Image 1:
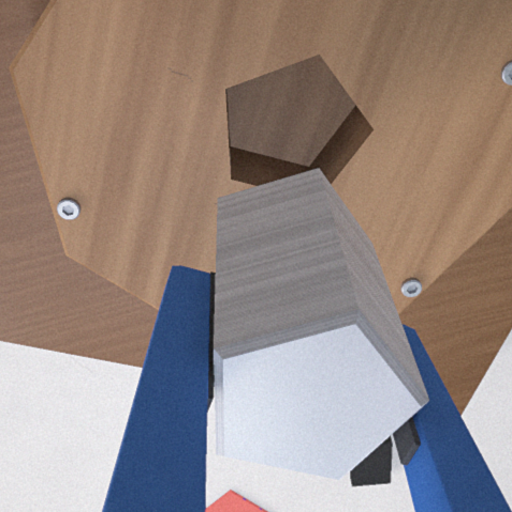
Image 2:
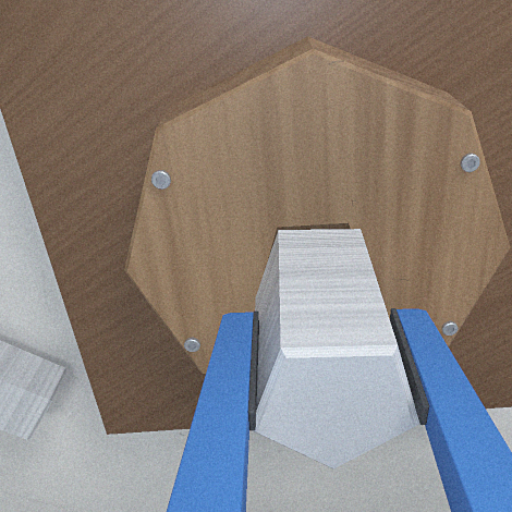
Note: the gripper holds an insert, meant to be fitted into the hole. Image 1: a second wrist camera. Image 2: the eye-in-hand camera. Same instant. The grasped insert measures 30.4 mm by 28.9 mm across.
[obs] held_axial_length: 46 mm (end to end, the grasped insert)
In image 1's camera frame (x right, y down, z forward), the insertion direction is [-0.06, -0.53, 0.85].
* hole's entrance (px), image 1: [293, 133]
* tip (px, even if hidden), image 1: [287, 240]
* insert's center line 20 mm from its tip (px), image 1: [296, 299]
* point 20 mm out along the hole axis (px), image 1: [302, 171]
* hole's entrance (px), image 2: [314, 268]
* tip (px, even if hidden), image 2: [318, 276]
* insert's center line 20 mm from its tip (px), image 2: [324, 323]
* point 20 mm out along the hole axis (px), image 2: [319, 305]
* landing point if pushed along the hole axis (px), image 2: [311, 230]
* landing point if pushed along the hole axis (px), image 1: [278, 183]
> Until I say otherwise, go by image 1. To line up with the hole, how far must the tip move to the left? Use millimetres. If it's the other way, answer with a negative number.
-5.1
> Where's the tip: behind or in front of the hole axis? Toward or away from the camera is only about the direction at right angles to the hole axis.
behind
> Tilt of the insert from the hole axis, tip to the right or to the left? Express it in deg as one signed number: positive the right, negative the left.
0
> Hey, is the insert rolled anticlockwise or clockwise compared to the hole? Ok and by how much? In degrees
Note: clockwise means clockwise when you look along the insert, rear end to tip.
3° clockwise
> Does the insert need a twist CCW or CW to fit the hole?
It needs a 3° twist CCW.
